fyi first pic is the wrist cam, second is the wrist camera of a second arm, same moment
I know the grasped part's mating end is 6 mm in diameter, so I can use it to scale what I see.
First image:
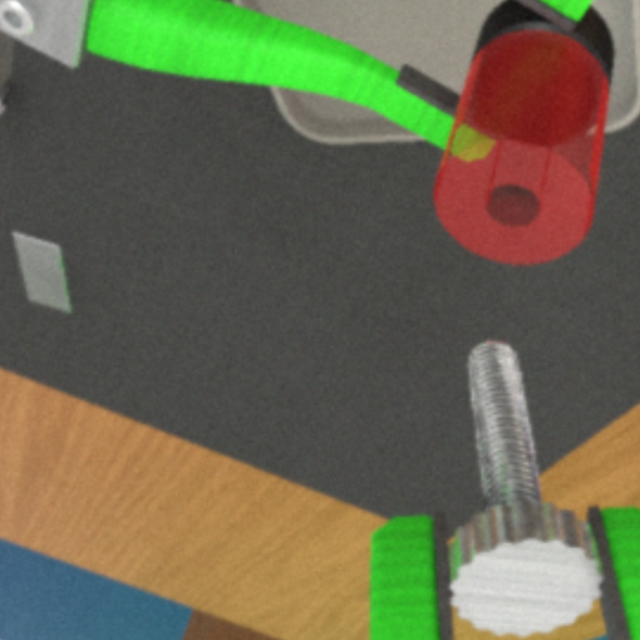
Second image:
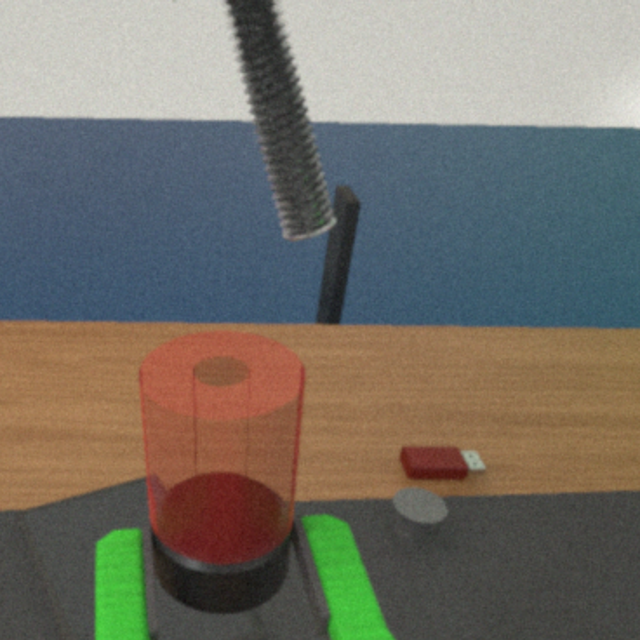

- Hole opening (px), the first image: (512, 206)
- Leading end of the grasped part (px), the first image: (492, 359)
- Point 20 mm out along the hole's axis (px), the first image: (486, 330)
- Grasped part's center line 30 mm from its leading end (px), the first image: (520, 551)
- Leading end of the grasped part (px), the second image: (309, 229)
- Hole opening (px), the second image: (221, 370)
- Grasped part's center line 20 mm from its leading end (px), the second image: (259, 35)
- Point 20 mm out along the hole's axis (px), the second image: (222, 199)
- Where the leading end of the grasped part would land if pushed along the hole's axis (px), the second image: (300, 341)
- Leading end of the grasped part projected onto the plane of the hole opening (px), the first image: (509, 275)
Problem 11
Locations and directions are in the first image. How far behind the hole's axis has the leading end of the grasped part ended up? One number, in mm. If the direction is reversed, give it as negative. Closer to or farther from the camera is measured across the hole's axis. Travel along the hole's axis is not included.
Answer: 11.7
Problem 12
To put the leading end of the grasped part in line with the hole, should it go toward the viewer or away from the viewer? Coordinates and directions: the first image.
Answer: Toward
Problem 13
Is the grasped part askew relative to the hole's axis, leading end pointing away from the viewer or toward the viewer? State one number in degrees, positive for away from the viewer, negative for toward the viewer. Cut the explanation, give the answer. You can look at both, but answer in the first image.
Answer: 14
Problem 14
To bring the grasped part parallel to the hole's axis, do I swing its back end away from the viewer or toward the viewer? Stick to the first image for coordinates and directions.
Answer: Away
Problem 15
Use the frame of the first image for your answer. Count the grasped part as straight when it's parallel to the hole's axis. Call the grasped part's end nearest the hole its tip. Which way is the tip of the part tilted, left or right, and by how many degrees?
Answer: Left, 12 degrees
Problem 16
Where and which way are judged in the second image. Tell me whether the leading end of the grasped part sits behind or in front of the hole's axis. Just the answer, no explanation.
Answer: Behind
